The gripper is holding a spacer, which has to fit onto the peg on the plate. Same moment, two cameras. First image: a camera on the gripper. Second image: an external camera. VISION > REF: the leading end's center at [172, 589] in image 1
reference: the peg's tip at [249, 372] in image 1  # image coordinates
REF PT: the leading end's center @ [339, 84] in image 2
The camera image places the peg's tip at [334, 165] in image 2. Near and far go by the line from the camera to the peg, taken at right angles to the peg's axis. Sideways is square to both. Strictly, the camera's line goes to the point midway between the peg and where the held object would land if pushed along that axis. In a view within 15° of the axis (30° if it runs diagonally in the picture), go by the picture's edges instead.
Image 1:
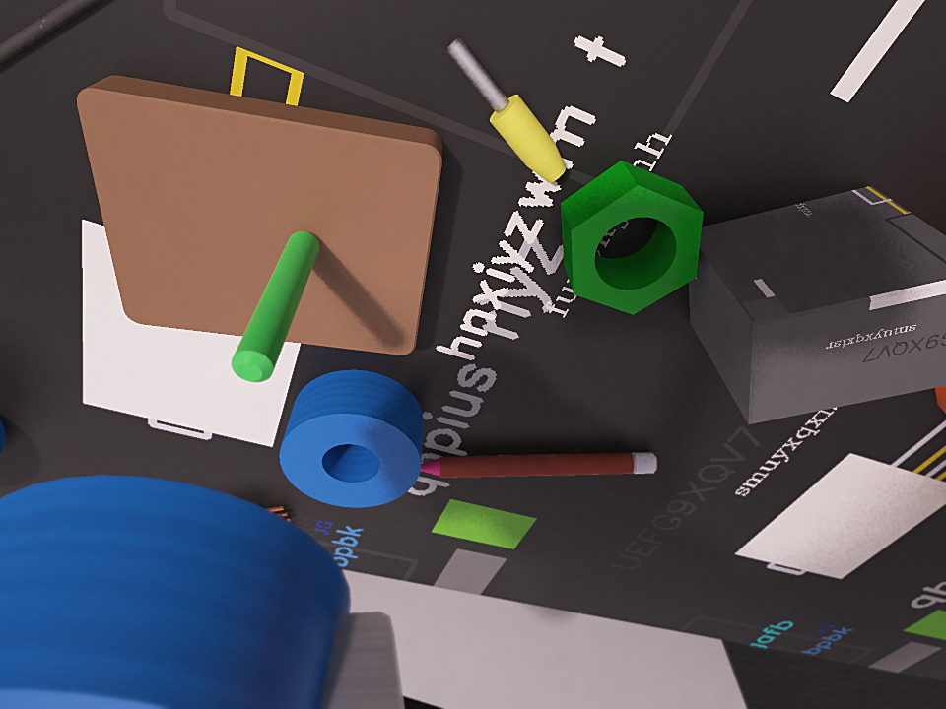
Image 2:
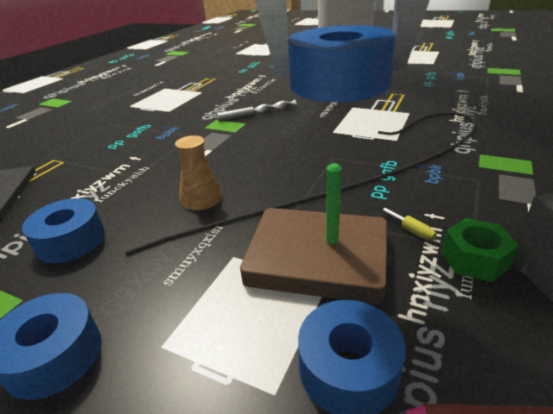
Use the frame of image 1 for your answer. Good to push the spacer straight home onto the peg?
Yes. It's lined up and straight, so slide it straight on.
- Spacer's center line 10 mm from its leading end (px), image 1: [138, 672]
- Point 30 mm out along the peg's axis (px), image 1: [192, 507]
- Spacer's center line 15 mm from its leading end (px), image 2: [340, 50]
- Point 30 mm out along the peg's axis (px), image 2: [335, 109]
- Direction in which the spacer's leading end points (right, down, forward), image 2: [0.07, 0.82, 0.57]
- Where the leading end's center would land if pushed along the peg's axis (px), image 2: [337, 166]
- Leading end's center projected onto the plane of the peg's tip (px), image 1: [258, 376]
